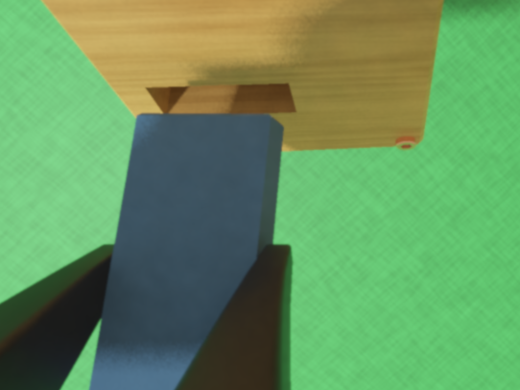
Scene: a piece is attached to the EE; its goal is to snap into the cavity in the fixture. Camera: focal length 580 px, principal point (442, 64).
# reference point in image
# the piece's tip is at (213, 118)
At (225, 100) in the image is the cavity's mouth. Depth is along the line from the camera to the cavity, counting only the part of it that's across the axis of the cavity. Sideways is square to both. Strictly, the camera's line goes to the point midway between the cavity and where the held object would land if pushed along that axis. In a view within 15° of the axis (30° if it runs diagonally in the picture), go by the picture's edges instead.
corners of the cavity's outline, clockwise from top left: (144, 87), (288, 83), (296, 112), (165, 116)
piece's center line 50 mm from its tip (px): (180, 369)
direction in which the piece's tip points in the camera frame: [0.01, -0.95, 0.31]
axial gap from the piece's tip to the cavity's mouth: 11.7 mm
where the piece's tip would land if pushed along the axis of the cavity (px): (219, 72)
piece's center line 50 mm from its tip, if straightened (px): (180, 372)
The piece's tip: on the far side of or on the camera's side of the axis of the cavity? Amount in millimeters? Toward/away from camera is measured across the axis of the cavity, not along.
camera's side, 13.5 mm
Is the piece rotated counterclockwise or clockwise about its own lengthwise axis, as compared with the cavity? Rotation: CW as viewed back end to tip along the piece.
counterclockwise
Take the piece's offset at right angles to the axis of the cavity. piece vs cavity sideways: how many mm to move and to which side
2.0 mm, right
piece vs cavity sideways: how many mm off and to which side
2.0 mm, left
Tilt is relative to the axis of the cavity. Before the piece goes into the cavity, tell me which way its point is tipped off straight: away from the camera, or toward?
Toward
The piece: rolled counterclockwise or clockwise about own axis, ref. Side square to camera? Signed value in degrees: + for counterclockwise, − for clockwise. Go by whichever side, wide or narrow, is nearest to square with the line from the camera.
22
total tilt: 14°
